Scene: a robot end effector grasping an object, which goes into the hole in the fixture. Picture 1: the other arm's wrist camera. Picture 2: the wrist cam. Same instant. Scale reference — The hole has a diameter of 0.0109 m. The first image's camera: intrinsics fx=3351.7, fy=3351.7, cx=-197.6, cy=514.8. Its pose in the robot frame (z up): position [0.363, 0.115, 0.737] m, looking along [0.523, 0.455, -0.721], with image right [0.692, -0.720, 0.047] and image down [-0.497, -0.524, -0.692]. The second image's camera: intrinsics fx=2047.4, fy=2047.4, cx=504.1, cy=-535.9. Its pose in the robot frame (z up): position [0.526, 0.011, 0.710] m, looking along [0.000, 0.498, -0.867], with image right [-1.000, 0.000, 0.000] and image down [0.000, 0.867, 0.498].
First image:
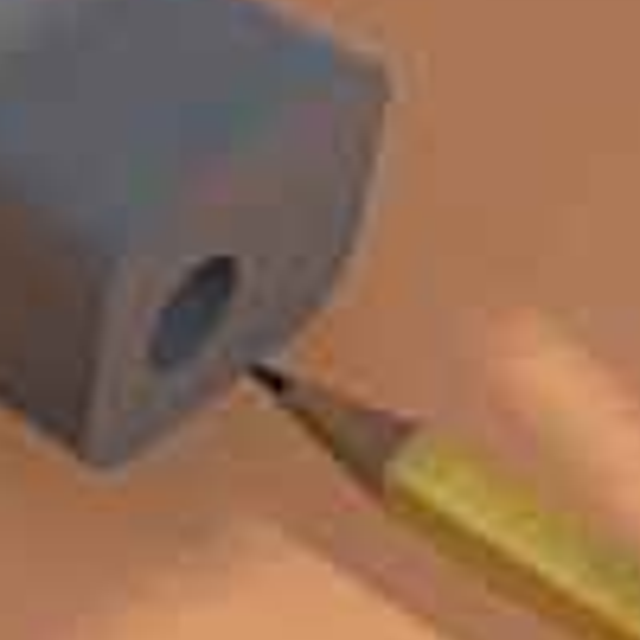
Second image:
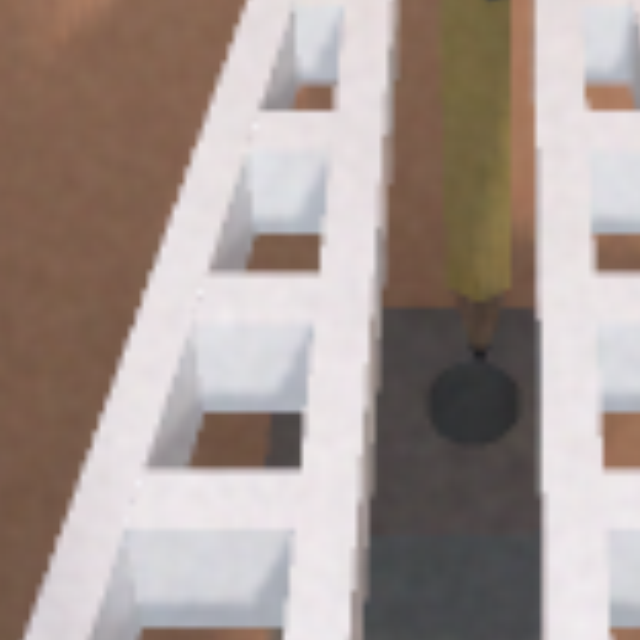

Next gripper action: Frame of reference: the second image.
It's lined up and straight, so guide it straight in.
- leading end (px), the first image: (250, 367)
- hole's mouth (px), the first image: (192, 314)
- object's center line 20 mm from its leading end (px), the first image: (459, 501)
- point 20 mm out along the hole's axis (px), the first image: (396, 445)
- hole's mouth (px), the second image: (473, 402)
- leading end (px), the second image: (480, 360)
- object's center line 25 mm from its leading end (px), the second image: (478, 209)
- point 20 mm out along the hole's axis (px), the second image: (472, 286)
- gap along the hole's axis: 0.66 cm
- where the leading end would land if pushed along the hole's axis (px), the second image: (480, 398)
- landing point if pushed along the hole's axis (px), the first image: (185, 325)
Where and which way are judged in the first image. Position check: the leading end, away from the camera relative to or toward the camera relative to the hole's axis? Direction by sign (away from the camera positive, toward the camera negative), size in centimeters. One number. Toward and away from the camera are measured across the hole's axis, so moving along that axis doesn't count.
-0.01
